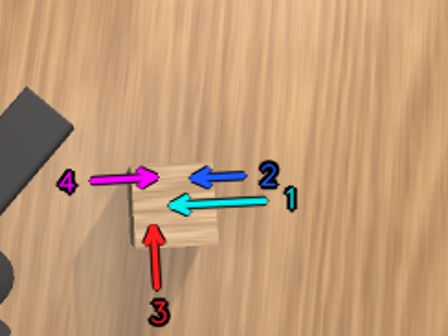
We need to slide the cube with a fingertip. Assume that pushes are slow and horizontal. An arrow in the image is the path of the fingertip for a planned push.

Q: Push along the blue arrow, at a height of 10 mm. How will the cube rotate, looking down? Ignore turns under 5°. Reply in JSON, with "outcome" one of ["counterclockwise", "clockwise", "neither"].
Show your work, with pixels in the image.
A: The push goes from [242, 175] to [193, 178].
In the image, it goes mostly left.
The center of mass is at [169, 205].
The push's line passes above the center of mass.
Pushing left, above the center of mass, turns it counterclockwise.
Answer: {"outcome": "counterclockwise"}
